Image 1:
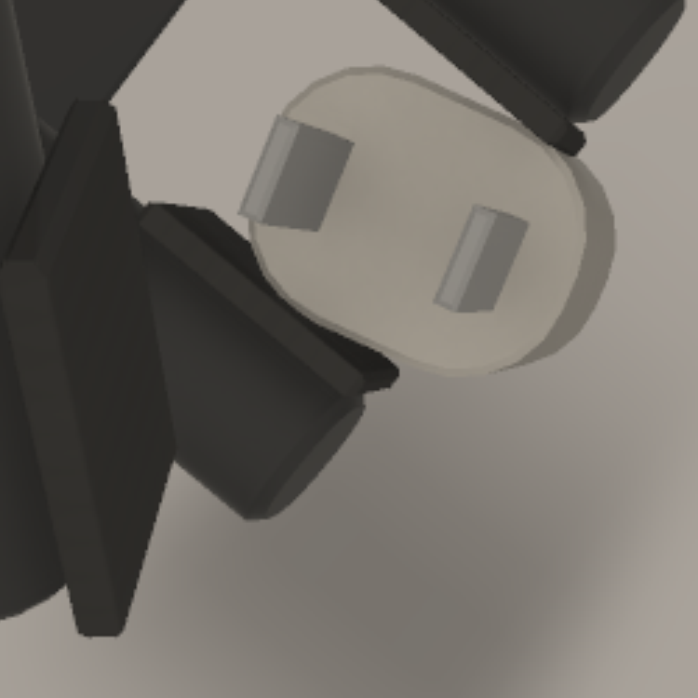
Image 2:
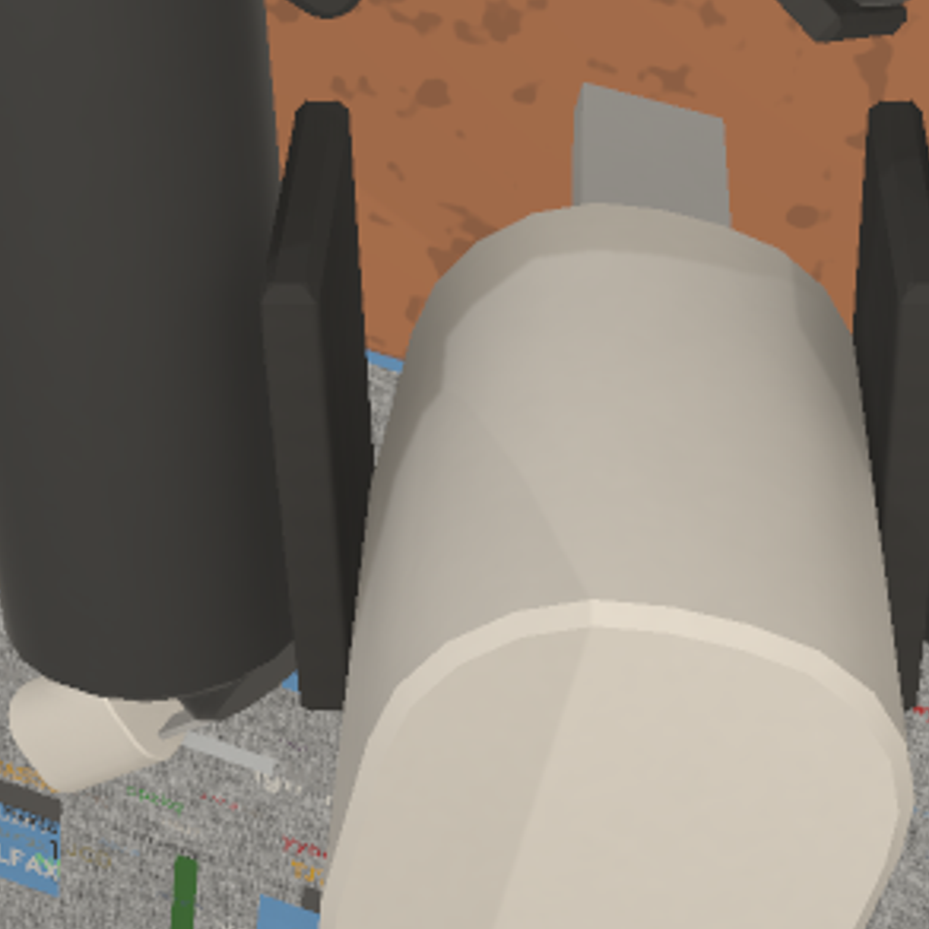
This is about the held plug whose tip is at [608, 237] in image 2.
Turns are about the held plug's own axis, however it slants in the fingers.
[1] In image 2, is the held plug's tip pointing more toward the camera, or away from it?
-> away
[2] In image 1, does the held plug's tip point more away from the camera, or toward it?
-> toward
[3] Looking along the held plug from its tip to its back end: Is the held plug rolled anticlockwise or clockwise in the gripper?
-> anticlockwise
